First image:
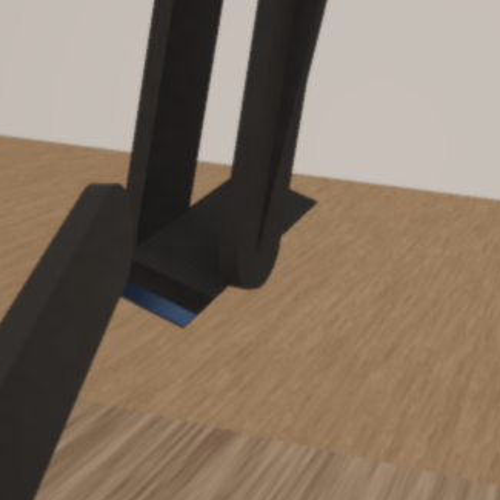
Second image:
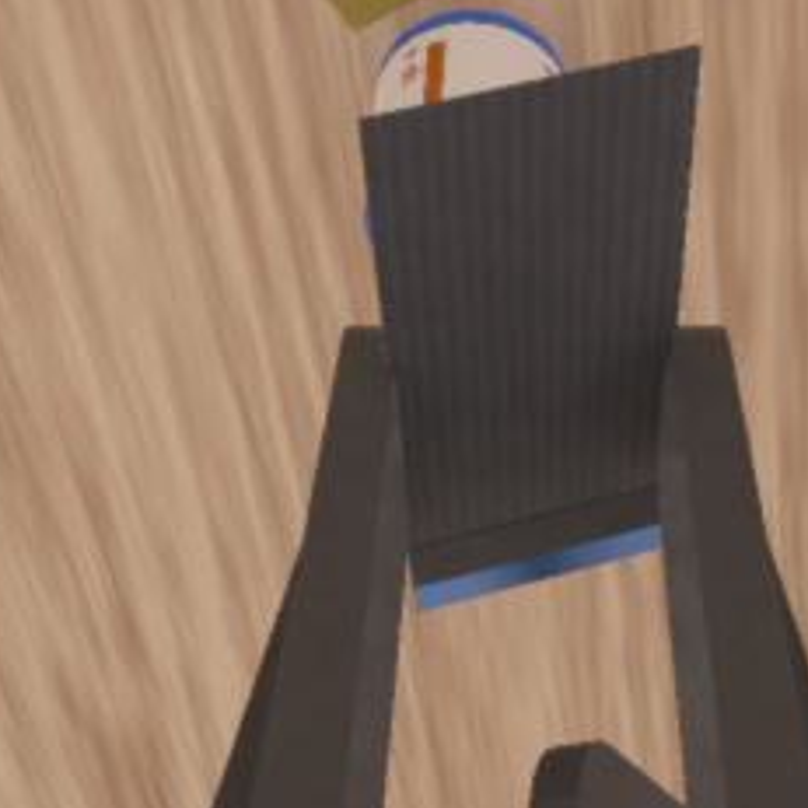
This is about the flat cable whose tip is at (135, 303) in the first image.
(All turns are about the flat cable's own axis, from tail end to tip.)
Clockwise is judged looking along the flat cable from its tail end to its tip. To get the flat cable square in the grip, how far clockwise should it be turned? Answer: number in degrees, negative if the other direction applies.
+16.3
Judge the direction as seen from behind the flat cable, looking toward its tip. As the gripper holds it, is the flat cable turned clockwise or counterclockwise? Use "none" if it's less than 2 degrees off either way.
Counterclockwise
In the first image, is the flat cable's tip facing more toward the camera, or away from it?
Toward
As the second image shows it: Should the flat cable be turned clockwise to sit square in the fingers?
Yes
